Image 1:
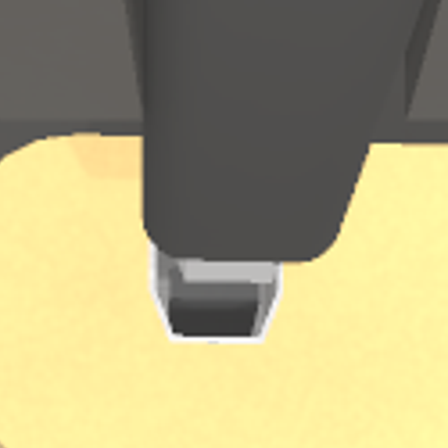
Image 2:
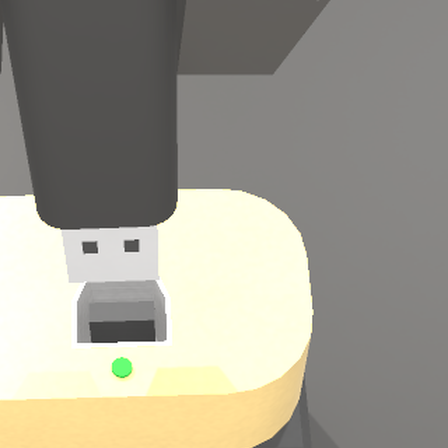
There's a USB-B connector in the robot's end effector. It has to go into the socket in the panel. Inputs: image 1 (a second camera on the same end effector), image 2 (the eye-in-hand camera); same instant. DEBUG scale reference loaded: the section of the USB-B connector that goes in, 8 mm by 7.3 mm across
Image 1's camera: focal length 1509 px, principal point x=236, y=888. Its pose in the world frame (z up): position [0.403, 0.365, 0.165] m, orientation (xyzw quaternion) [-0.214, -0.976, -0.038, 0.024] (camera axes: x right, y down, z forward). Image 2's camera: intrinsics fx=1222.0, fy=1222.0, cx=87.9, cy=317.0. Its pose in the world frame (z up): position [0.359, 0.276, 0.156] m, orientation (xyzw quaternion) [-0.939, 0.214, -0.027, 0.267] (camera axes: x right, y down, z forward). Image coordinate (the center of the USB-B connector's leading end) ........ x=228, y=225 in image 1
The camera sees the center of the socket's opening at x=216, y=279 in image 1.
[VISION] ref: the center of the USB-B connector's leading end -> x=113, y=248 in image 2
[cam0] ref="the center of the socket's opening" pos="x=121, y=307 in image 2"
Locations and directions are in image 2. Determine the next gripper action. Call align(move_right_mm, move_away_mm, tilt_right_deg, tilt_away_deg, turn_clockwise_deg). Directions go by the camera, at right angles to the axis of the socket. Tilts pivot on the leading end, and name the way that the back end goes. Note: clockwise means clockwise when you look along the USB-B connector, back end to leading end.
align(0.3, 0.1, 0, 0, 0)
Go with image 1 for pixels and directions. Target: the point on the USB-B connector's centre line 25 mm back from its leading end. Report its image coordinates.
x=260, y=30
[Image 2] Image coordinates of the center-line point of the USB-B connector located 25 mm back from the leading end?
x=97, y=55
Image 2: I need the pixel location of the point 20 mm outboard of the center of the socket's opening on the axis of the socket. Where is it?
x=111, y=181
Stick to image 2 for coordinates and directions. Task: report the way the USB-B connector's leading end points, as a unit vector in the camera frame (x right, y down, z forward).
[0.07, 0.51, 0.86]
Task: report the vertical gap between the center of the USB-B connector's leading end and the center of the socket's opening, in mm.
10.2 mm
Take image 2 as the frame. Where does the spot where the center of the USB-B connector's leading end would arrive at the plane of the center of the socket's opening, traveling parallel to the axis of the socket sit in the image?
x=118, y=307
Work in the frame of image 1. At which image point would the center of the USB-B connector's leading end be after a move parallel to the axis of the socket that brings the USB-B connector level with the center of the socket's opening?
x=219, y=278
